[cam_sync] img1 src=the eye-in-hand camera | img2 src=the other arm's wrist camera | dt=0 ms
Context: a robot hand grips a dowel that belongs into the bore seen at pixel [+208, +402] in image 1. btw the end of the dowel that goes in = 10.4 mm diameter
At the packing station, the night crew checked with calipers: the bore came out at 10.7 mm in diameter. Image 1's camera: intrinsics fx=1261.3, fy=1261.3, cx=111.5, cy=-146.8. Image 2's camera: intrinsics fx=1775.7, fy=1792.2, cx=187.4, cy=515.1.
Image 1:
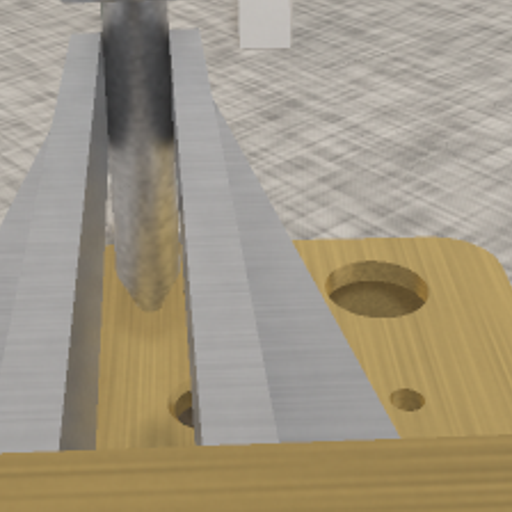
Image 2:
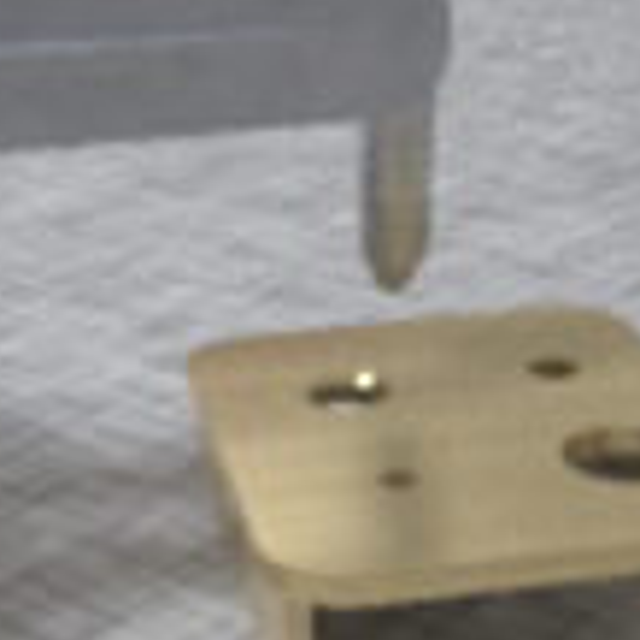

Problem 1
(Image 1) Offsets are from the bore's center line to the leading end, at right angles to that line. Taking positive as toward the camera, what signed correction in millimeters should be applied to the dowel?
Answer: +9 mm
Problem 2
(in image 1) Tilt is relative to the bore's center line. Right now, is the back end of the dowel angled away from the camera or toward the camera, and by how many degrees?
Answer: Away from the camera, 2 degrees
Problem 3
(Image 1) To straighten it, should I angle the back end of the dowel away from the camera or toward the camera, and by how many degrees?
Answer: Toward the camera, 2 degrees
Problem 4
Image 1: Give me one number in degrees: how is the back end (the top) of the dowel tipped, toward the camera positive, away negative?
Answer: -2°
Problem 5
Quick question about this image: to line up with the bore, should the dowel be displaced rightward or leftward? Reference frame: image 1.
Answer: It should be displaced rightward.
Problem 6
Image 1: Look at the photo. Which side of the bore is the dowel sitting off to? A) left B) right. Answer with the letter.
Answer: A
